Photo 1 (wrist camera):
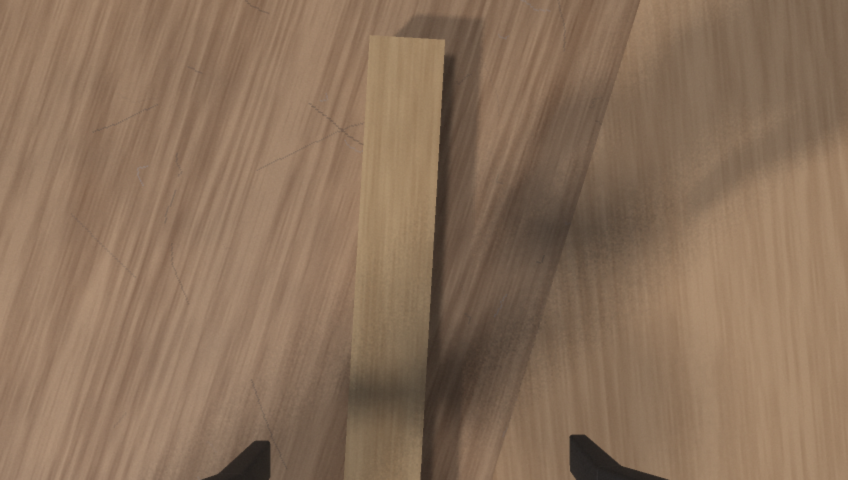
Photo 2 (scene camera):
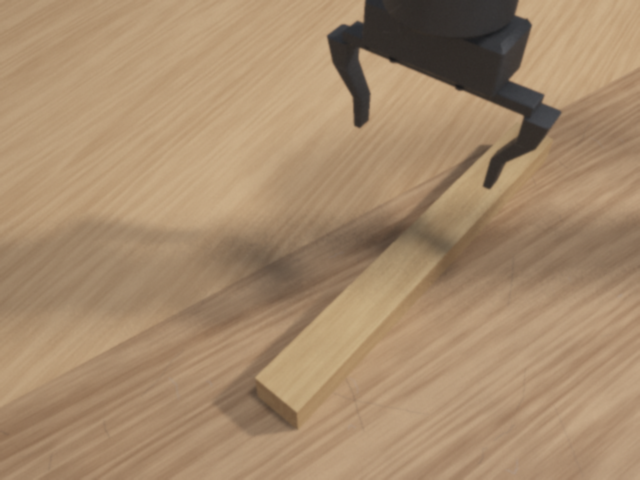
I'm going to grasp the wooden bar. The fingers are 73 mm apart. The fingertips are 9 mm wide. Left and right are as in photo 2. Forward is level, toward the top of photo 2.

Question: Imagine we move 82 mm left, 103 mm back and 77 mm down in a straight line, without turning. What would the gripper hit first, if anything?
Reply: Nothing
